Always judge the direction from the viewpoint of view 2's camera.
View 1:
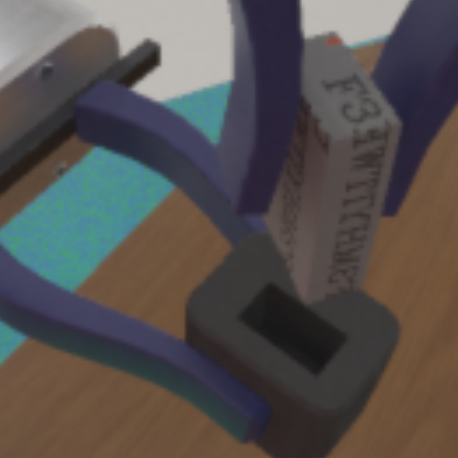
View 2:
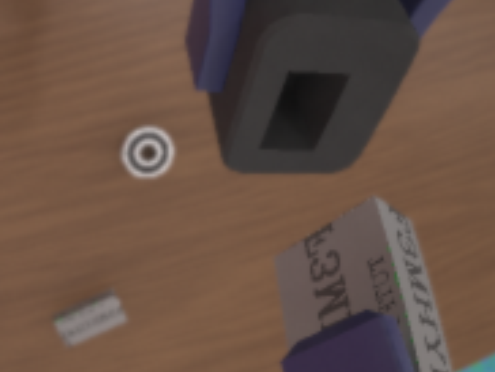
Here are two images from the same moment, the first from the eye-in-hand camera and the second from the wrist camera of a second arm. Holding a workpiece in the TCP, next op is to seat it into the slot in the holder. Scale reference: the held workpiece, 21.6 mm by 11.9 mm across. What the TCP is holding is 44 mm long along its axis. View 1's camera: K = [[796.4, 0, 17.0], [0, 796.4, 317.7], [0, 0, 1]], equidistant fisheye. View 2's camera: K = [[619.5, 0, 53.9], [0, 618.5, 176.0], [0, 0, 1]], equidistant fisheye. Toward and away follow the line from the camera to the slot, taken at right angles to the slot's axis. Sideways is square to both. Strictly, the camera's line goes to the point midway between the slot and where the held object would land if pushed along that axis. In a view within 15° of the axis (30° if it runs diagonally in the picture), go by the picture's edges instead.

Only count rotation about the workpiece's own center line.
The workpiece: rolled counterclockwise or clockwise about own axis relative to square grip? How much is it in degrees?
10° counterclockwise

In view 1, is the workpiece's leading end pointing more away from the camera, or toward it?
away

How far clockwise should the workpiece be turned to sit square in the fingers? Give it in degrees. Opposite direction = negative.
10
